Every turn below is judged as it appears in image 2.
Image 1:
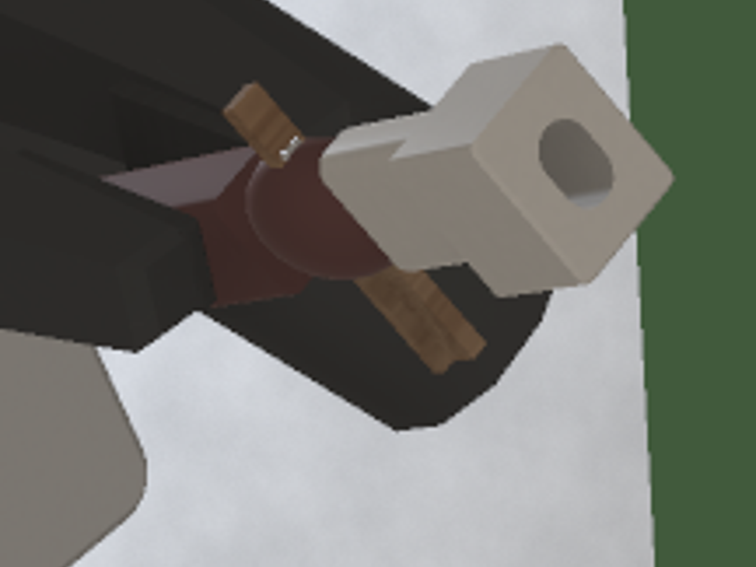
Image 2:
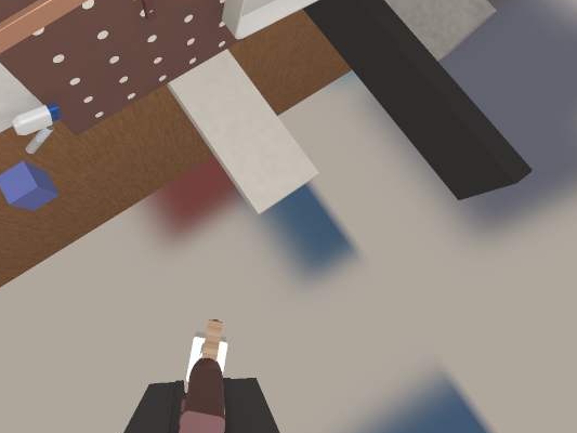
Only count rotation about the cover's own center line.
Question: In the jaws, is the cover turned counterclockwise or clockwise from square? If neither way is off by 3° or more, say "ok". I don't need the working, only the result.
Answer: Clockwise
